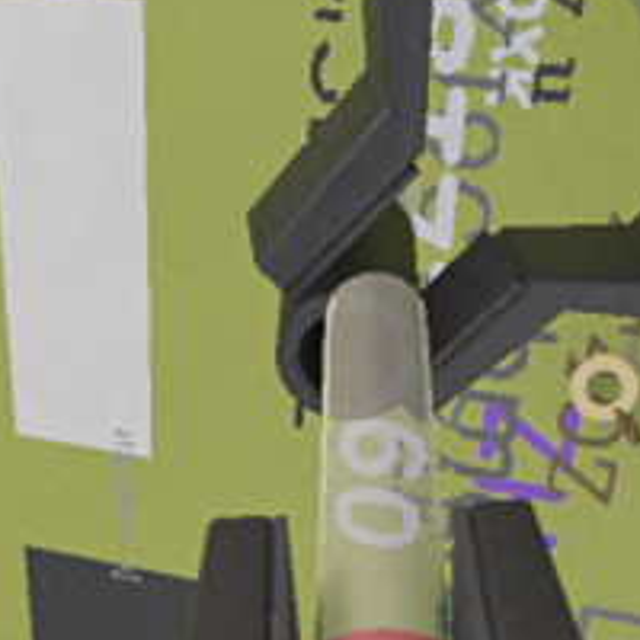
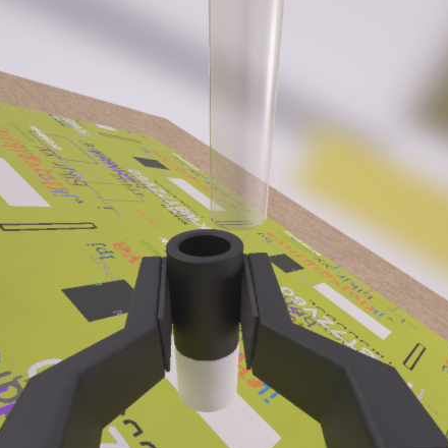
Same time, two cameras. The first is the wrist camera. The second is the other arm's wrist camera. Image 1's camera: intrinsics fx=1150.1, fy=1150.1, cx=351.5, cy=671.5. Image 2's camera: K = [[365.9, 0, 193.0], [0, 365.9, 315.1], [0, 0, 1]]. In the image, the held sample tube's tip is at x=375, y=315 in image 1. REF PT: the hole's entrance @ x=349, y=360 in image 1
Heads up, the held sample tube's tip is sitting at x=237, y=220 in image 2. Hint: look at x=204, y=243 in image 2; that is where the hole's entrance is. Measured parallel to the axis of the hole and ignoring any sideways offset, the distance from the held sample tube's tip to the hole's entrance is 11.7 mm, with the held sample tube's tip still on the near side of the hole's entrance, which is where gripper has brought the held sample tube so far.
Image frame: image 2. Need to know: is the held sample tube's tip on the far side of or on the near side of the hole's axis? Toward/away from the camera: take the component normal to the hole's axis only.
Near side
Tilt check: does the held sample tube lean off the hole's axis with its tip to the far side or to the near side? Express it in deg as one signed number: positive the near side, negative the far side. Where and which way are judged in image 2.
0
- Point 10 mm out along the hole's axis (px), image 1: x=349, y=398
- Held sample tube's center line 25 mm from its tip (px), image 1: x=377, y=422
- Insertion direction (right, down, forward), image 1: [0.00, -0.74, 0.68]
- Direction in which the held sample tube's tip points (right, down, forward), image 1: [0.00, -0.74, 0.68]
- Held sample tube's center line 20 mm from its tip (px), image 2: x=241, y=131
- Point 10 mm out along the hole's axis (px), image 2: x=203, y=210
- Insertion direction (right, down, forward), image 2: [0.04, 0.81, 0.59]
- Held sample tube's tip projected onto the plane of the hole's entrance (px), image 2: x=236, y=262
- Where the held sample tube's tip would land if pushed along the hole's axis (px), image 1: x=374, y=273
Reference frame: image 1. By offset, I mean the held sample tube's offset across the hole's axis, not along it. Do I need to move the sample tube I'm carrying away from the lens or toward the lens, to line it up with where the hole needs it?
I need to move it away from the lens.
